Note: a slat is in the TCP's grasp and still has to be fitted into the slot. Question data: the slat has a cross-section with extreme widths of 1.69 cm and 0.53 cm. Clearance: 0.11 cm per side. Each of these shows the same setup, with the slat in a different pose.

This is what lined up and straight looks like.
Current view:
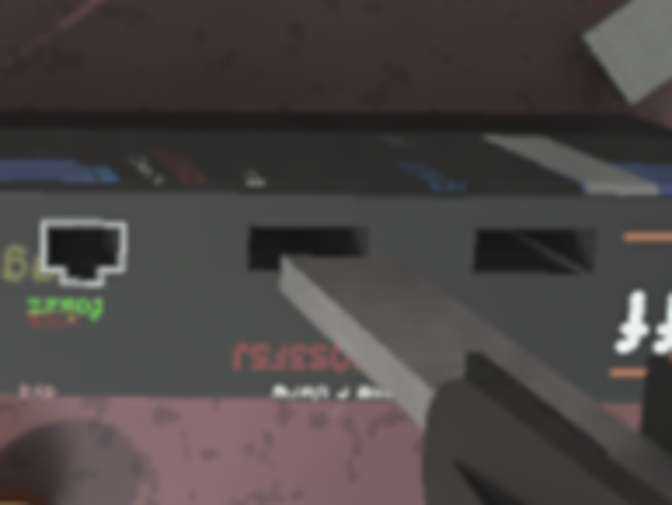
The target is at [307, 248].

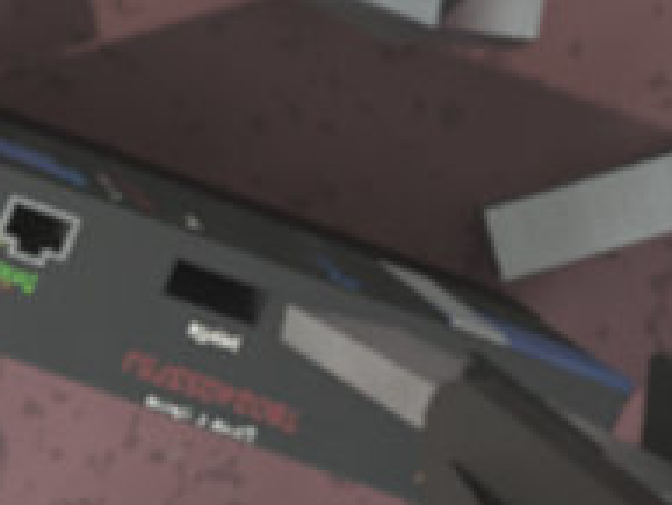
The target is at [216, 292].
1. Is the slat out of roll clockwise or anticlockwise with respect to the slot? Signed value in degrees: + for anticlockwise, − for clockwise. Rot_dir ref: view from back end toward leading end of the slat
8
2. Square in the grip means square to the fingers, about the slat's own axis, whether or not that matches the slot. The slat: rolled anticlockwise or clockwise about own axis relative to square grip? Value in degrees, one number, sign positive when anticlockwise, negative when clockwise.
-12
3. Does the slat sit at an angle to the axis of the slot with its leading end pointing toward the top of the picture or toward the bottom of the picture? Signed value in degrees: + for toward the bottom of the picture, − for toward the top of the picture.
8
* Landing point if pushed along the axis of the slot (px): [241, 240]
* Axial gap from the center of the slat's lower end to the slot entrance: 51 mm

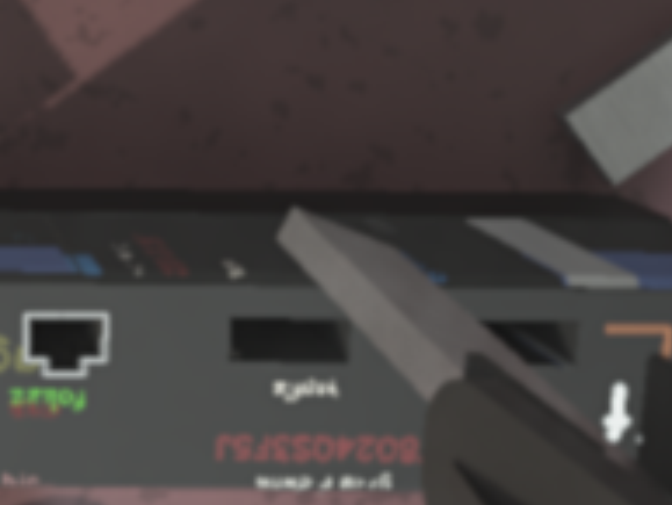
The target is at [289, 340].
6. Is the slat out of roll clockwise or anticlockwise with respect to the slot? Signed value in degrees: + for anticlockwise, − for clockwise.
-22
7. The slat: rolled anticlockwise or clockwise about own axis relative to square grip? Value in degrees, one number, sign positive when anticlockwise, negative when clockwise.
-22
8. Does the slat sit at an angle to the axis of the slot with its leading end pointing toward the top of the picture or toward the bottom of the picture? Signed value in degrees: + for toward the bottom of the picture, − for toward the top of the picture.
-5
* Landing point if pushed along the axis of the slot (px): [309, 223]
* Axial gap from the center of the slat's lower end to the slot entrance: 12 mm
